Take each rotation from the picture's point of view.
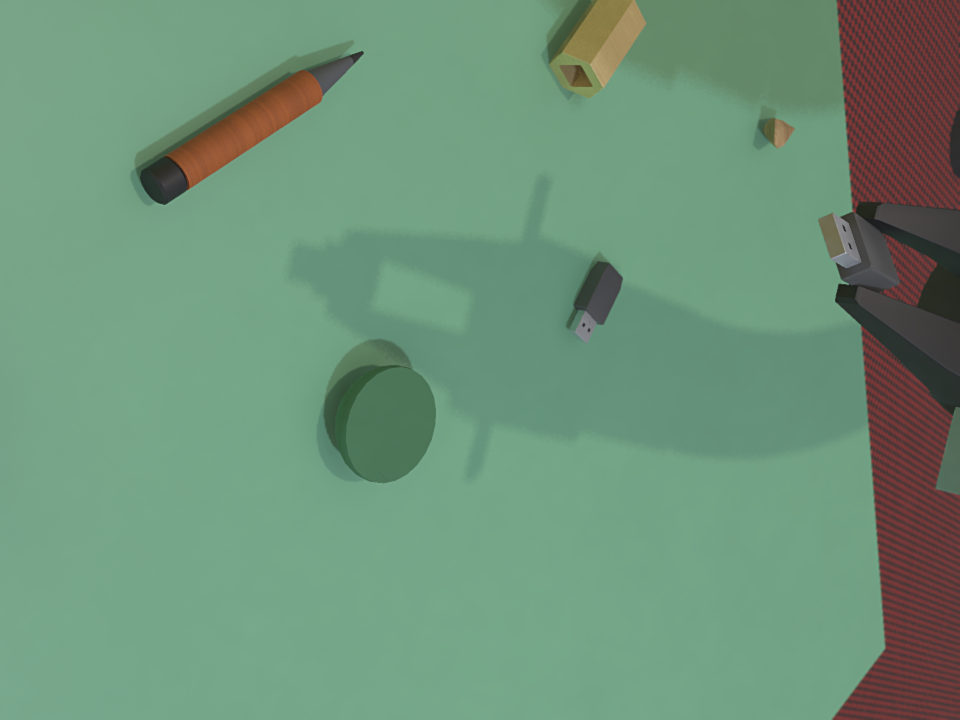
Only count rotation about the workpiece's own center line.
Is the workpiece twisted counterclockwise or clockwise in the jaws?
Counterclockwise
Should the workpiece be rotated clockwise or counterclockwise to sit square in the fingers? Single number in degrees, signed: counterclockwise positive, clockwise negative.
-31
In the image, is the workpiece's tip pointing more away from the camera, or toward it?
Toward
